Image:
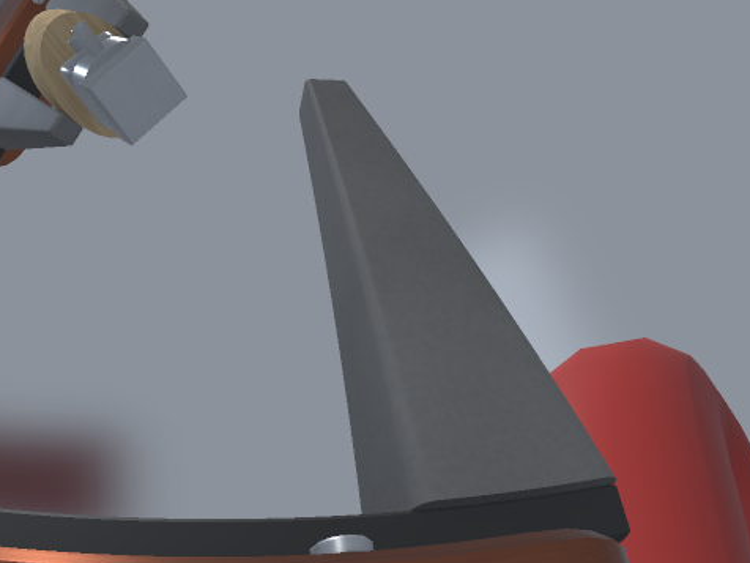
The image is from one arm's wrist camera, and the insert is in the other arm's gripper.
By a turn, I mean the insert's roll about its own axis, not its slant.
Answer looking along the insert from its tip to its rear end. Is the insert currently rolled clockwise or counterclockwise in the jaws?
clockwise
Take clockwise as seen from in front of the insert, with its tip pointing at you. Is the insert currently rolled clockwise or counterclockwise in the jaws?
clockwise
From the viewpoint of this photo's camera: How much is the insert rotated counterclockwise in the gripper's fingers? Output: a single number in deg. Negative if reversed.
-18
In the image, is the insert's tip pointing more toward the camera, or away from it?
toward
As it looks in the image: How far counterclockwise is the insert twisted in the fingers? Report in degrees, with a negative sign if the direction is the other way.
-18
